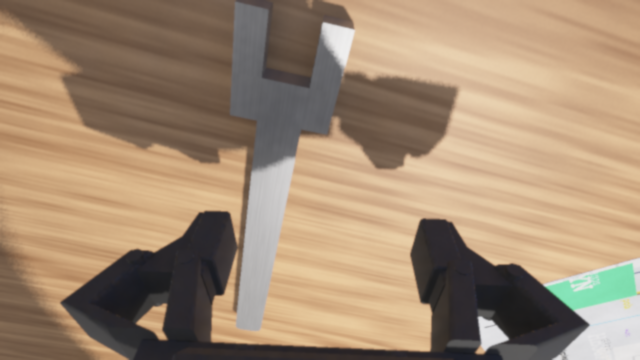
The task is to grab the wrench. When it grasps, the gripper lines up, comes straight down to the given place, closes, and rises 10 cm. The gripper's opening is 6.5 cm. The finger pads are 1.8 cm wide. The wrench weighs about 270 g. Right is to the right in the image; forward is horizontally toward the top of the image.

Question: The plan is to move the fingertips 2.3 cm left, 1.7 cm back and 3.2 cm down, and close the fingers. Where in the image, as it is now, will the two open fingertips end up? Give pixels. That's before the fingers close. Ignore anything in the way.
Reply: [208, 202] and [346, 207]

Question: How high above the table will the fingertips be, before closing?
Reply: 0.2 cm

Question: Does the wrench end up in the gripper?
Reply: Yes.

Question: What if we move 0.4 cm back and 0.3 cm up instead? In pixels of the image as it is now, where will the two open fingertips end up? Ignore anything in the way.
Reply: [234, 244] and [414, 251]
